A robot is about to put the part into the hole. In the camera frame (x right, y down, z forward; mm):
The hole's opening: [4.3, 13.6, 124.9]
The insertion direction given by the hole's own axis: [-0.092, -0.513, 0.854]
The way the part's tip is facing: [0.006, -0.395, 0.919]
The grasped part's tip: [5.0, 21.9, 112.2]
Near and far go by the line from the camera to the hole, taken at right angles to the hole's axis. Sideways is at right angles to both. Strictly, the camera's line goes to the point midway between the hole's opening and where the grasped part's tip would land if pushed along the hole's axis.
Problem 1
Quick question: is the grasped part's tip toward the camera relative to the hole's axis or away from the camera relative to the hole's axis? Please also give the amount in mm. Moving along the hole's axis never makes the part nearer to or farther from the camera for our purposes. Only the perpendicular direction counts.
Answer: away, 0.5 mm

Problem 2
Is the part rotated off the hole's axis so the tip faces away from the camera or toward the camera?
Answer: away

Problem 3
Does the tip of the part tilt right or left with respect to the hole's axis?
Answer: right

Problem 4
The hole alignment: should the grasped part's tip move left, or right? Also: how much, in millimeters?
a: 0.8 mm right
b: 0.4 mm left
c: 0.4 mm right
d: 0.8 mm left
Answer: a
